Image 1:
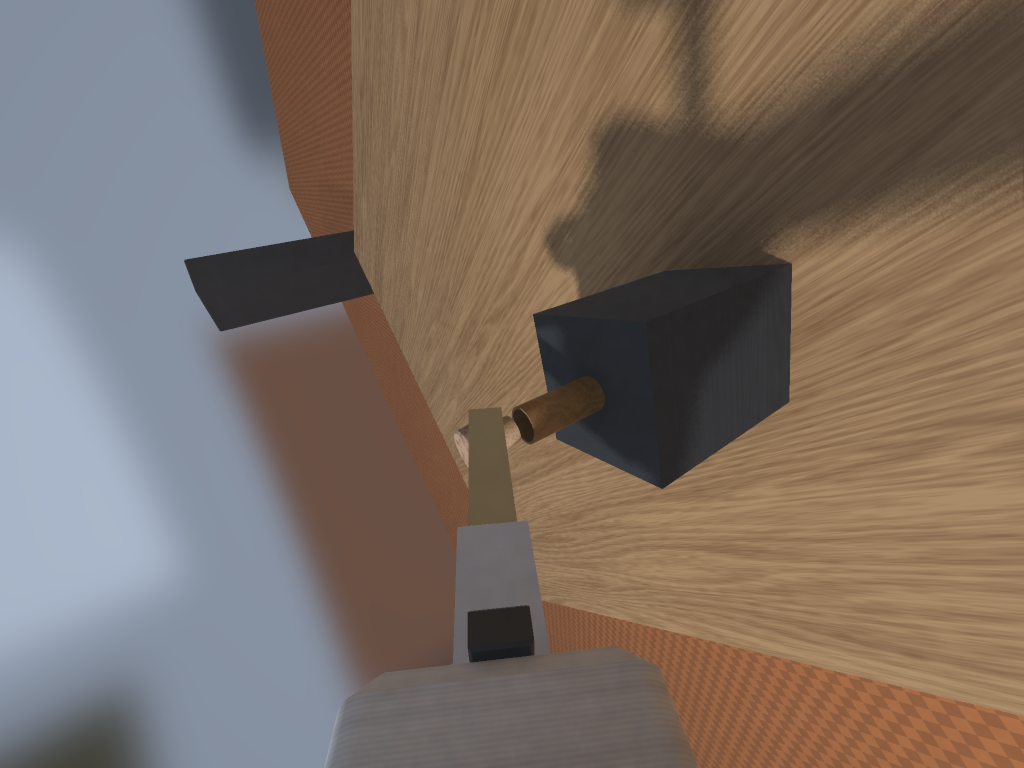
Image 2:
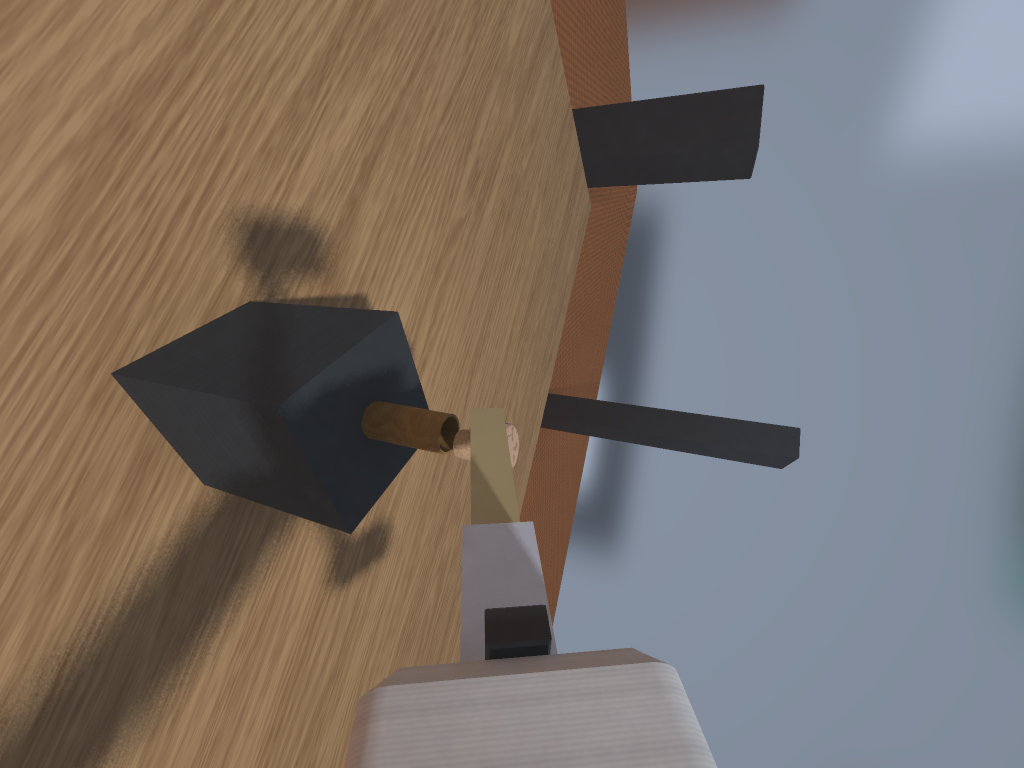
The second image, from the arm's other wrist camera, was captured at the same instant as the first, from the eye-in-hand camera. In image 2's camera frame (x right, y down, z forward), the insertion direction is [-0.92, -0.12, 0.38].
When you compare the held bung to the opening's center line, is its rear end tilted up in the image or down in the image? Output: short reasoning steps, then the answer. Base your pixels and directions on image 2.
Leading end at (460,443)
20 mm back along its center line: (499,447)
If it were straight, that would be at (499,451)
The difference has a component of 4.0 px up in the image
At about 2.27 px/mm, that's 4.0 / 2.27 = 1.8 mm
Its rear end leans asin(1.8 / 20) = 5° that way, so its leading end points down in the image
Answer: Up
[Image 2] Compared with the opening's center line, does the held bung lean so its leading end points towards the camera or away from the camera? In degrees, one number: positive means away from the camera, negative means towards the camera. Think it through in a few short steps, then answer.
If it were straight, the held bung would be seen about 62° from end-on
It's seen about 60° from end-on
Its rear end leans 62 - 60 = 2° towards the camera, so its leading end points away from the camera
Answer: 2
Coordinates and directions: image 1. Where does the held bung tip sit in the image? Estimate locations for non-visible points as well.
(512,428)
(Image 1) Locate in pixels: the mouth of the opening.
(523,425)
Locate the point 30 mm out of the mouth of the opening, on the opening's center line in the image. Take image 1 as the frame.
(468,451)
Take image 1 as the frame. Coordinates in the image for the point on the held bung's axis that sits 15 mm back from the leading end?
(485,443)
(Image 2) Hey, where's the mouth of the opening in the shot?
(449,434)
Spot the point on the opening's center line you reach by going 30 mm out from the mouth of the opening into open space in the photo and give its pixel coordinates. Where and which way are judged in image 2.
(507,445)
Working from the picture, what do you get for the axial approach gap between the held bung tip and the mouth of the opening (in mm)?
6.9
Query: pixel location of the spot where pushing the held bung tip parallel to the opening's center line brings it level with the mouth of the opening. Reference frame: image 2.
(447,441)
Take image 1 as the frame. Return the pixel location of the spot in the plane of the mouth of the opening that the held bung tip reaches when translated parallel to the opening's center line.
(524,422)
